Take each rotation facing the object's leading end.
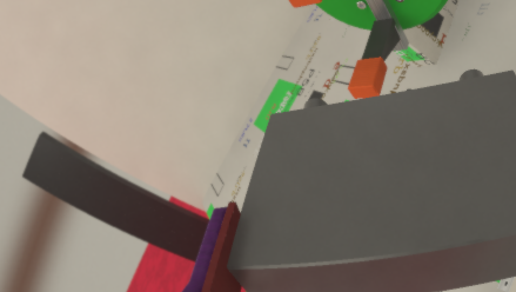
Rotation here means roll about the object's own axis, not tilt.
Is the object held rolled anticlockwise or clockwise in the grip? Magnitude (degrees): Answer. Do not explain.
9° clockwise
